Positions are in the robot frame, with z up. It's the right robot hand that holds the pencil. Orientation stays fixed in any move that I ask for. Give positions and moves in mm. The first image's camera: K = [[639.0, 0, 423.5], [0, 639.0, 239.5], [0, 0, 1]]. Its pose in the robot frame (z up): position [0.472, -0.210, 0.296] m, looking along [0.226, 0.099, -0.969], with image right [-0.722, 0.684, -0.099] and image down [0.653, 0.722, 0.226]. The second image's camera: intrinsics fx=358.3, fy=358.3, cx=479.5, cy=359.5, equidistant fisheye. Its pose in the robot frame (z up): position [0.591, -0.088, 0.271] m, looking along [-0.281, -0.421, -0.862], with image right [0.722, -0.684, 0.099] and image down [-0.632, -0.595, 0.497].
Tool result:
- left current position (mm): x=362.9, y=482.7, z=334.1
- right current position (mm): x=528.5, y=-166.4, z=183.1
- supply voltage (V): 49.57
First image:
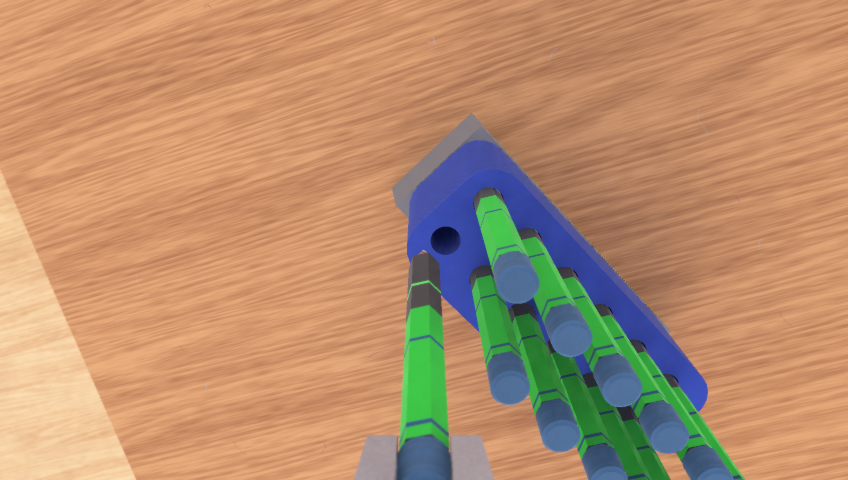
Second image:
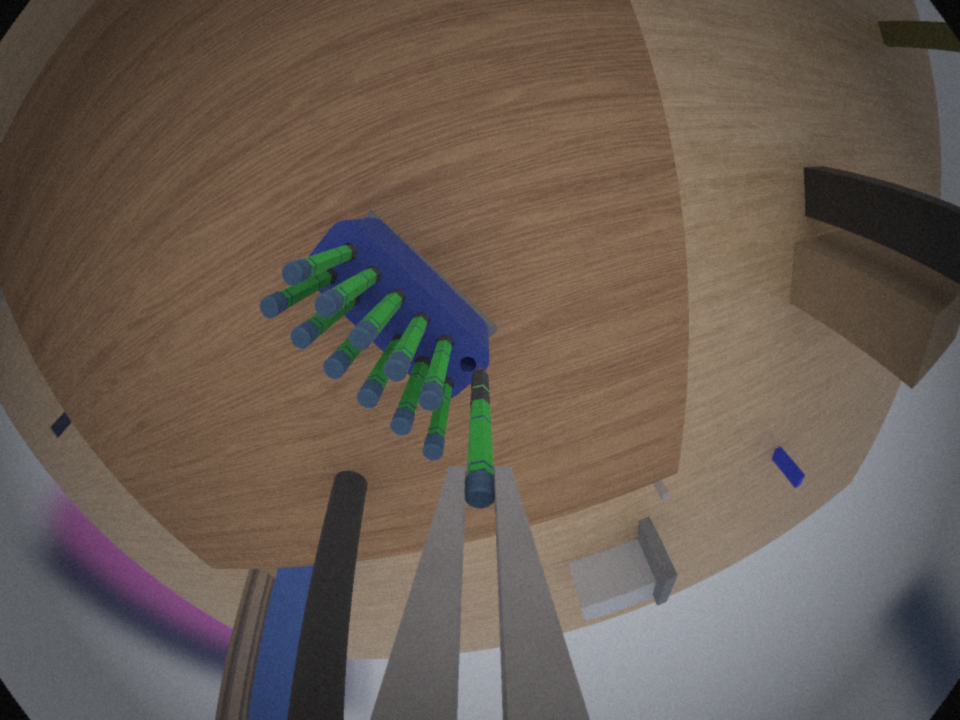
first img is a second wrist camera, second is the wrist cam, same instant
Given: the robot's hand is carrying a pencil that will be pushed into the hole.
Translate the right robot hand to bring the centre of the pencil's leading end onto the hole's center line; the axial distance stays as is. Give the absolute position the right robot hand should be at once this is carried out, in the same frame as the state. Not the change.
x=522.1, y=-161.8, z=182.4
